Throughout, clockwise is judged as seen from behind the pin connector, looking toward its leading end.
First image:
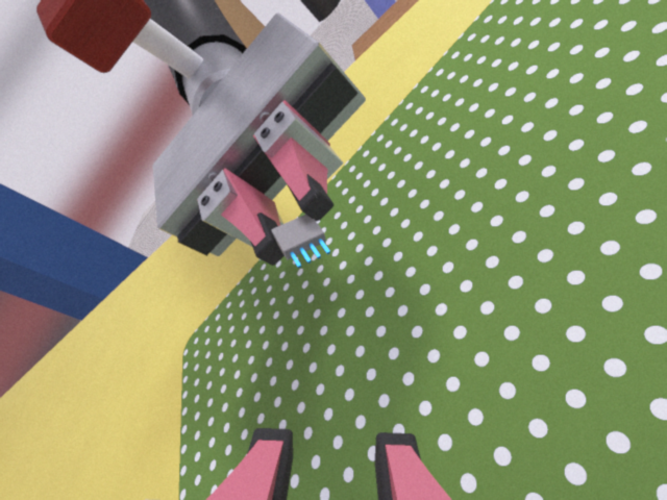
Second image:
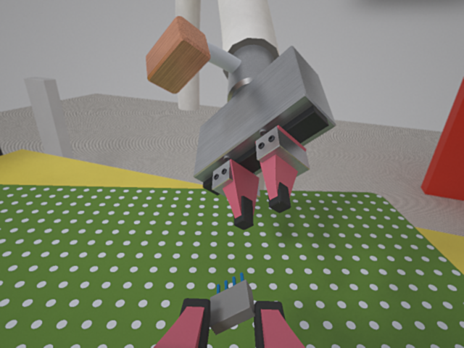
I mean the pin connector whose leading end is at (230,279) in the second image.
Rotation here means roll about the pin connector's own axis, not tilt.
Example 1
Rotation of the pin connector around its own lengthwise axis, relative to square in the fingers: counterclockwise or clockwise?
Counterclockwise
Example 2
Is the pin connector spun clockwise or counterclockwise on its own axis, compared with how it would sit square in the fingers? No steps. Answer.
Counterclockwise
